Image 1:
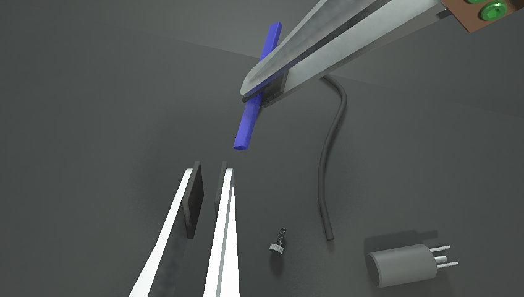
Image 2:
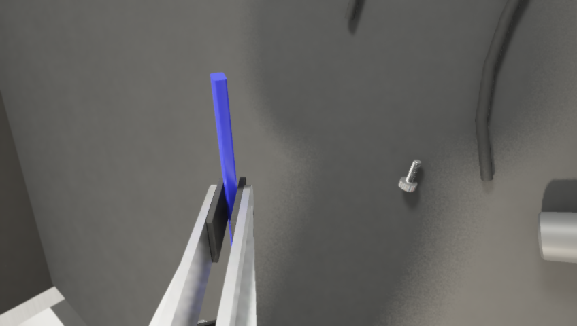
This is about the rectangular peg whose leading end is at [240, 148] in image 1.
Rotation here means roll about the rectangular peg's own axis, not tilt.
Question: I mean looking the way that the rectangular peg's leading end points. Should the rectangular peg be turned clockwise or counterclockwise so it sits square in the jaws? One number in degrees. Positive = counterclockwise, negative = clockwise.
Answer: -18

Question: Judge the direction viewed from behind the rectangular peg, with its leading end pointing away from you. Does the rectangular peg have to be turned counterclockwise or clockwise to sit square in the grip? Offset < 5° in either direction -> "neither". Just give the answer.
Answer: clockwise
